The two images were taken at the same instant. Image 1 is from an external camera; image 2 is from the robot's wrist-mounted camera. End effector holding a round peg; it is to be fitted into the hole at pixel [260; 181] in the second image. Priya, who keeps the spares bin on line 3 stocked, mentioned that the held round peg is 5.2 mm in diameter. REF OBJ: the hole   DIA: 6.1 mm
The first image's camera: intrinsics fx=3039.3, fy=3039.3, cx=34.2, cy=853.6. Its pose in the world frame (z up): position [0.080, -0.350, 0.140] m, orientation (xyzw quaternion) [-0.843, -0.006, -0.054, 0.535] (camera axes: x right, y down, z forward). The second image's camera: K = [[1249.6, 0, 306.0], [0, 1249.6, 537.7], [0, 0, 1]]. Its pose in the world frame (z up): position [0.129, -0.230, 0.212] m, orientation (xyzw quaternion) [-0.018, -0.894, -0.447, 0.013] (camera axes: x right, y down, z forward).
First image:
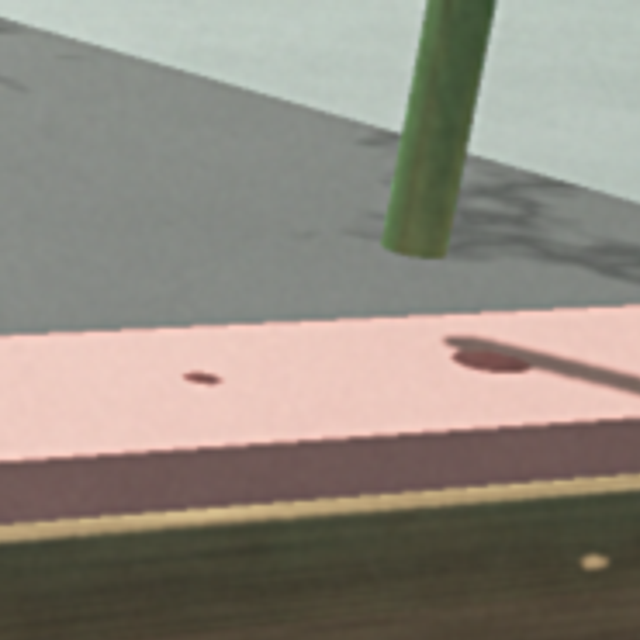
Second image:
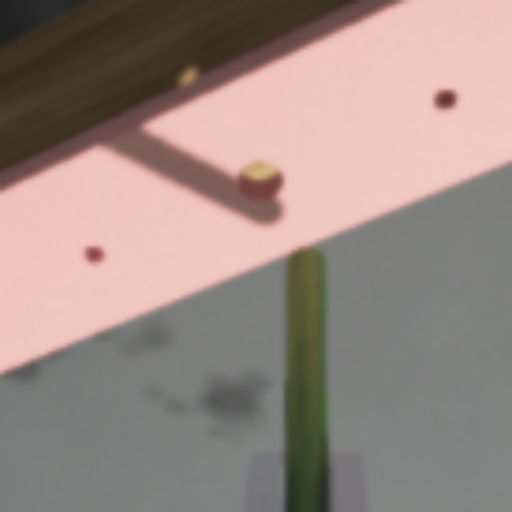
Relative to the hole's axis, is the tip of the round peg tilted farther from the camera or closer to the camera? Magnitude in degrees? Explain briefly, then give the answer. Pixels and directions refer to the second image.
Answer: If it were straight, the round peg would be seen about 41° from end-on
It's seen about 41° from end-on
Its rear end leans 41 - 41 = 0°
Answer: 0°
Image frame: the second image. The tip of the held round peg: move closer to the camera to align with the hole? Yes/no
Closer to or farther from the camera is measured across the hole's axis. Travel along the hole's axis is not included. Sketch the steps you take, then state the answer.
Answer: The second image: tip at (306, 261), hole at (260, 181)
The first image: tip at (413, 250), hole at (490, 362)
Let g be the gap along the axis, d the offset away from the second image's camera, and s the offset to the right in the second image
s ≈ 5.4 mm
In the second image it looks 10.2 mm out along the axis: 0.6 g + 0.8 d - 0.02 s = 10.2
In the first image it looks 7.6 mm out along the axis: 0.97 g + 0.25 d - 0.06 s = 7.6
Solving: g = 6.0 mm, d = 8.4 mm
Answer: Yes
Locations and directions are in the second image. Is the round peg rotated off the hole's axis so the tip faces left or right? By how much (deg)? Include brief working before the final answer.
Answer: Tip at (306, 261)
30 mm back along its center line: (306, 434)
If it were straight, that would be at (316, 434)
The difference has a component of 10.4 px left
At about 8.63 px/mm, that's 10.4 / 8.63 = 1.2 mm
Its rear end leans asin(1.2 / 30) = 2° that way, so its tip points right
Answer: 2° right
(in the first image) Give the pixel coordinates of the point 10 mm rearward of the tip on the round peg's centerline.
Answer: (438, 120)
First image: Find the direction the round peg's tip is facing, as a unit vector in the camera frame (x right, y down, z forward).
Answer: [-0.14, 0.90, 0.42]
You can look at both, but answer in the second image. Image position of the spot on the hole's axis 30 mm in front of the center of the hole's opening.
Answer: (265, 347)
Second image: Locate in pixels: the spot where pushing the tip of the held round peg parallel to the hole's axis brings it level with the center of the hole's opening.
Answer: (304, 231)
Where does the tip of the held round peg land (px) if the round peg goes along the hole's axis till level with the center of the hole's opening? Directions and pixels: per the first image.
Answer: (402, 326)
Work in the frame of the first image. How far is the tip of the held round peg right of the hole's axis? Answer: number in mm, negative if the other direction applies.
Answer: -7.1
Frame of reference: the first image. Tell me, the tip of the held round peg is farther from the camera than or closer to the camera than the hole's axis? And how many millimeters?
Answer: 7.0 mm farther
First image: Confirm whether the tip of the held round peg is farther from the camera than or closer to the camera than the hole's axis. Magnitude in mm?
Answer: 7.0 mm farther
